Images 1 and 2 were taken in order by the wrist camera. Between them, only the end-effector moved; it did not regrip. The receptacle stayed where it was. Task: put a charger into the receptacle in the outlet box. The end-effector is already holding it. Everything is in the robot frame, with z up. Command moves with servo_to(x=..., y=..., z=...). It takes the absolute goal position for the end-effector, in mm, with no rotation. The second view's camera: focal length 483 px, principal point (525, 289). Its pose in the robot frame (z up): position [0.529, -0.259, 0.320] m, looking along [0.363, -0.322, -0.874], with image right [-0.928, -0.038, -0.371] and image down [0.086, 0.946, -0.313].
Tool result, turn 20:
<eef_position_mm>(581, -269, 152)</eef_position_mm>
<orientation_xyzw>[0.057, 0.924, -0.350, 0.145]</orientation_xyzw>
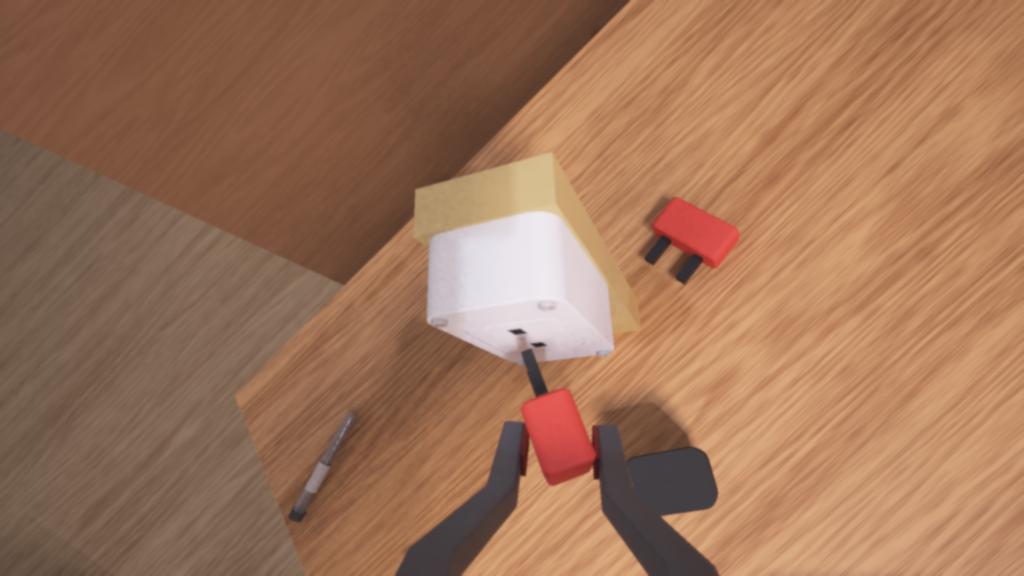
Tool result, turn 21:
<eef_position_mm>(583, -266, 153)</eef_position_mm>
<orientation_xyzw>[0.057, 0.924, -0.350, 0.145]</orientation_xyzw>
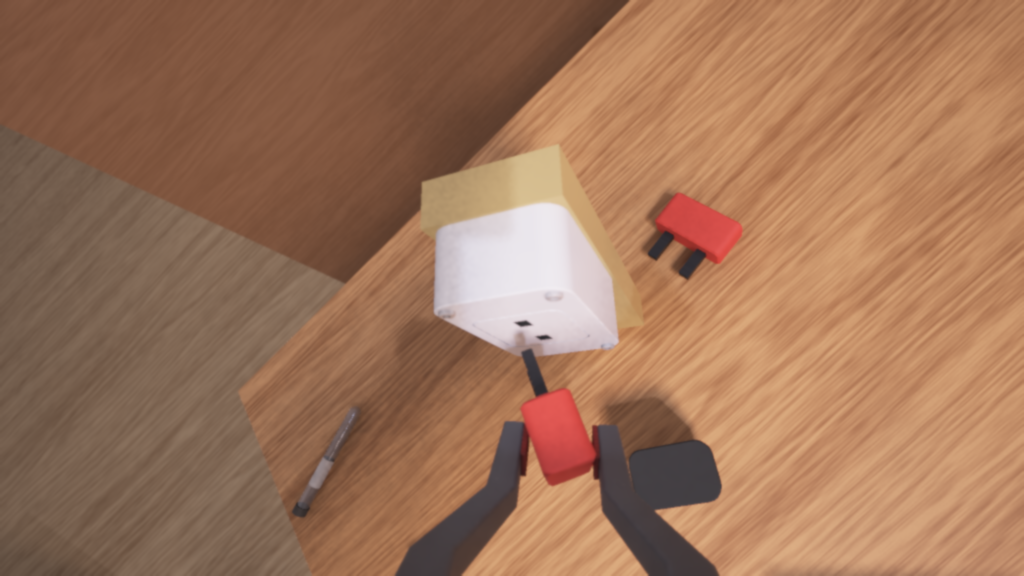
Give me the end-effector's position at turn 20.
(581, -269, 152)
